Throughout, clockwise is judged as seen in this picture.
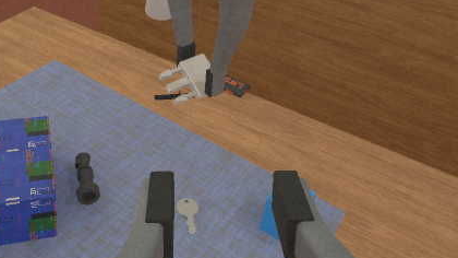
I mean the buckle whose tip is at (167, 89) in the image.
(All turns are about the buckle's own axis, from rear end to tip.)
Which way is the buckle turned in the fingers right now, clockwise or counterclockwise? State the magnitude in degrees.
Clockwise, 27°
